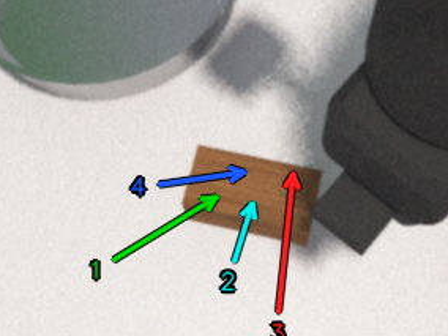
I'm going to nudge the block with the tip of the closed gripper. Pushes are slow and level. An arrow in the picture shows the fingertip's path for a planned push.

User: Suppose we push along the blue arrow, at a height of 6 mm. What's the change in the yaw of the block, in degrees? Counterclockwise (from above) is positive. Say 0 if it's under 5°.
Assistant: -34
